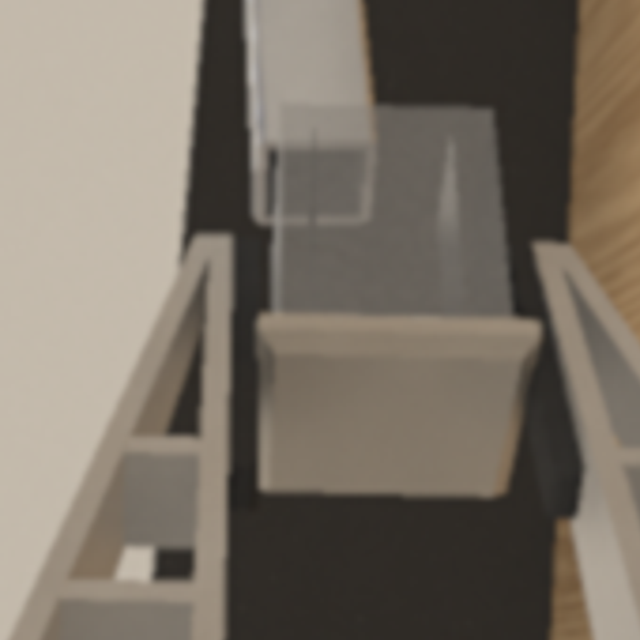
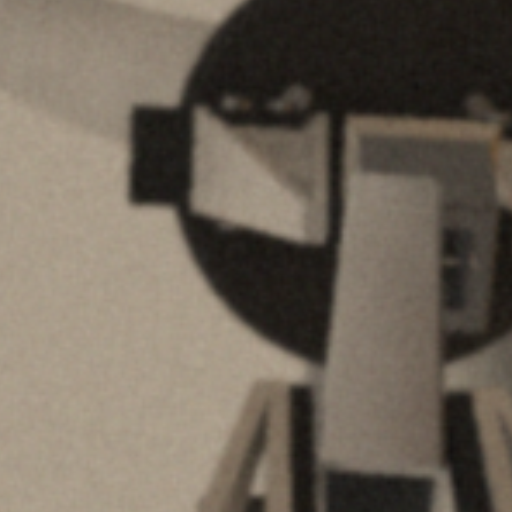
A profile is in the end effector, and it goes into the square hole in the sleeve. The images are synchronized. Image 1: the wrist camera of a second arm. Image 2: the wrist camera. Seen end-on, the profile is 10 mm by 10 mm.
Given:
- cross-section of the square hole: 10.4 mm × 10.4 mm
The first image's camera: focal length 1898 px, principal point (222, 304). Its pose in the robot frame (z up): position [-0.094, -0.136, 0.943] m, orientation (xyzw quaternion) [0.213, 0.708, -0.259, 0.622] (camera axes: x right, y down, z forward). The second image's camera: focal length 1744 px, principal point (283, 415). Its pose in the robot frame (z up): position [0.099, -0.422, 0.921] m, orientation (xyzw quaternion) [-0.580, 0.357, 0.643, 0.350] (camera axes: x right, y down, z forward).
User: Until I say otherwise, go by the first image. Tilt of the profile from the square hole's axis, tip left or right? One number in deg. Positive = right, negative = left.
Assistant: 2
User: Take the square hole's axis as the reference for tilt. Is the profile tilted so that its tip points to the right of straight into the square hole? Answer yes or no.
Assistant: yes
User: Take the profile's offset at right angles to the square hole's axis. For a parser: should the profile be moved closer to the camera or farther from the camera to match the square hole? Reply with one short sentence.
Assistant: It should be moved closer to the camera.
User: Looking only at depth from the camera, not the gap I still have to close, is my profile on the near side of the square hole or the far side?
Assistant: It's on the far side.
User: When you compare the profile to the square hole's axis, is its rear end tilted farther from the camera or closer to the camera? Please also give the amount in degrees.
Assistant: 1° farther
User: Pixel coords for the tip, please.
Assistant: (315, 183)
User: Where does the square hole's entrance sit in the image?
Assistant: (378, 174)
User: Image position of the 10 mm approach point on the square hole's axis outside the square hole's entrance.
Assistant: (374, 85)
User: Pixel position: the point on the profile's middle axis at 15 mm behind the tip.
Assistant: (306, 64)
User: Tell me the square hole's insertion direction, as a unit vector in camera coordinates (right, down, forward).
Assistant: [-0.02, 0.77, -0.63]
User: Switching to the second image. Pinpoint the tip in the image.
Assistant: (392, 218)
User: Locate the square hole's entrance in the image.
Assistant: (424, 268)
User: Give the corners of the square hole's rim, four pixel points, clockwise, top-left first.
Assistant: (381, 224), (473, 229), (465, 311), (375, 306)
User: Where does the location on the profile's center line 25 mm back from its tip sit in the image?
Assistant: (387, 315)
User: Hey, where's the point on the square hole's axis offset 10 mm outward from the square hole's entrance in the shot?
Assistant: (427, 307)
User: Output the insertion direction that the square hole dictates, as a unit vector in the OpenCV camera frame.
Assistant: [0.04, -0.50, 0.87]
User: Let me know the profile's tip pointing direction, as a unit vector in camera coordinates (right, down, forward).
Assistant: [0.07, -0.48, 0.88]
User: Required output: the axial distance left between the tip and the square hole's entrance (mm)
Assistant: 7.6
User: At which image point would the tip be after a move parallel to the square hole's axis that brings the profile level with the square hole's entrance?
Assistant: (391, 191)
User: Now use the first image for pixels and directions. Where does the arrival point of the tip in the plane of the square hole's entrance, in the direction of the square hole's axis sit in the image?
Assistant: (315, 250)
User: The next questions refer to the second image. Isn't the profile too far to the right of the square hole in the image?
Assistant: No
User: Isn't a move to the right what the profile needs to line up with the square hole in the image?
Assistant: Yes
